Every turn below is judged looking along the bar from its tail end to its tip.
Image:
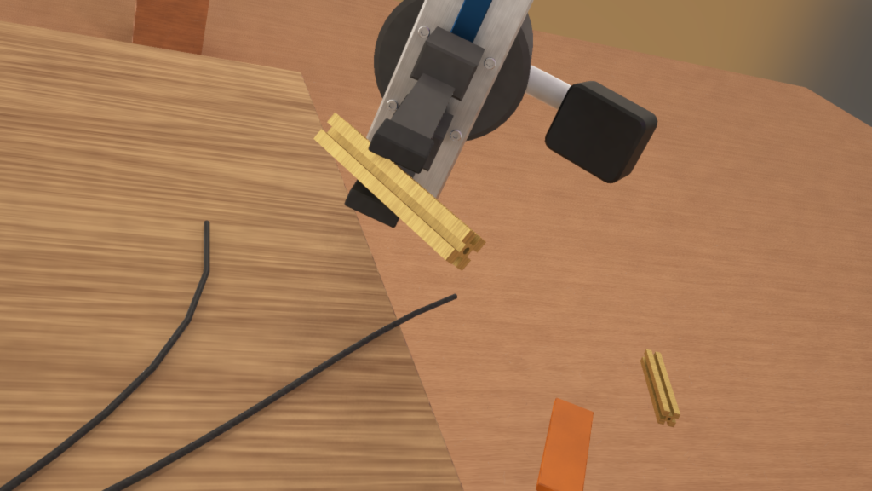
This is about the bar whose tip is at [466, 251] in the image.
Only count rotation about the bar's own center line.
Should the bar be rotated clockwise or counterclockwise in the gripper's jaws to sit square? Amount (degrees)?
clockwise, 23.7°

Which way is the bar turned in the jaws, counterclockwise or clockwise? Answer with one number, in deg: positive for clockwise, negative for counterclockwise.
-23.7

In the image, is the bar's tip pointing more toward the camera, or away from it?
toward
